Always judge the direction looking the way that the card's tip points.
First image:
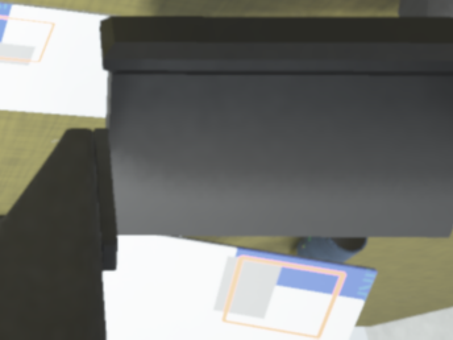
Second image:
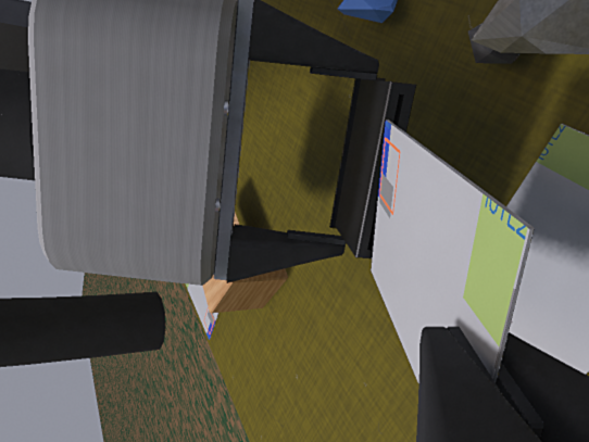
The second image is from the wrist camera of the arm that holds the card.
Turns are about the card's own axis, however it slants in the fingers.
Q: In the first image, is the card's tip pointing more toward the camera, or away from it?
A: Toward
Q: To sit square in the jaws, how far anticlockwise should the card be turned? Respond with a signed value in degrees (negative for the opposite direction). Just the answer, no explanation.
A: 0
